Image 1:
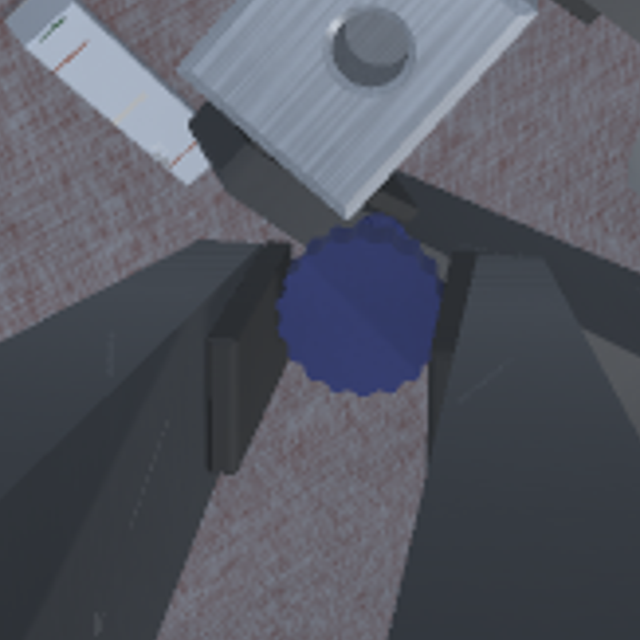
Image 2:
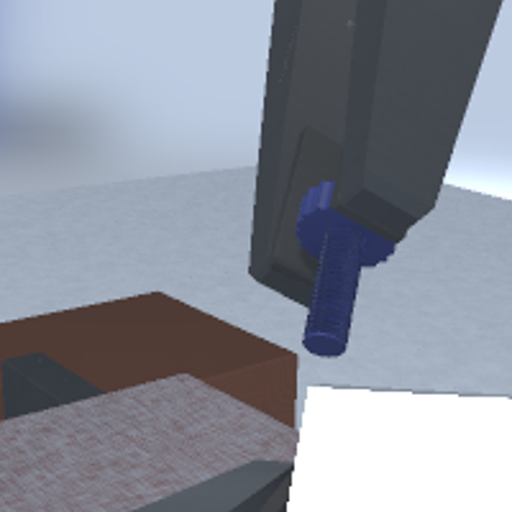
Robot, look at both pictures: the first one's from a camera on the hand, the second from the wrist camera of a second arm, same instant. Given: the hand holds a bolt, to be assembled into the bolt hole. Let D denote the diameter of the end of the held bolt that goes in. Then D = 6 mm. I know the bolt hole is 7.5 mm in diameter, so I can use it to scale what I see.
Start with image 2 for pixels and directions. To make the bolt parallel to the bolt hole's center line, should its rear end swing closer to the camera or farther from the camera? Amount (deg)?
Farther, 1°

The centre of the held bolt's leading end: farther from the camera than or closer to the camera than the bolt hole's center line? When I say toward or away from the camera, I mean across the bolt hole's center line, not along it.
Closer

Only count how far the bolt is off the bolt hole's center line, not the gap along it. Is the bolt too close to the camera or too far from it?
Too close

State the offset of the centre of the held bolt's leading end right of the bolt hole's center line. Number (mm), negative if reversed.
-15

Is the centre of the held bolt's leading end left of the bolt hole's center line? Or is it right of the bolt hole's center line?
Left

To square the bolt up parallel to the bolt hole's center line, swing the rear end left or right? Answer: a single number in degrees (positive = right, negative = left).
-1
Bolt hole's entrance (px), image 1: (369, 51)
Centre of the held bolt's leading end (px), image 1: (378, 241)
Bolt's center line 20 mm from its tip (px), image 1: (363, 308)
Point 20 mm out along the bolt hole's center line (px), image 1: (347, 92)
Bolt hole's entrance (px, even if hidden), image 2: (427, 421)
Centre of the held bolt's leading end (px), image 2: (323, 346)
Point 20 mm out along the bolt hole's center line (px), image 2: (440, 303)
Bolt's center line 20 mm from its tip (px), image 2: (347, 226)
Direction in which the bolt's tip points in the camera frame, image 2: [-0.08, 0.77, -0.63]
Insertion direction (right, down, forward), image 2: [-0.07, 0.76, -0.65]
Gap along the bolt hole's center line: 3 mm
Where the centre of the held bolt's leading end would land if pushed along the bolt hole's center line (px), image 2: (320, 366)
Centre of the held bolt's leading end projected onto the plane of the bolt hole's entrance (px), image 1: (380, 233)
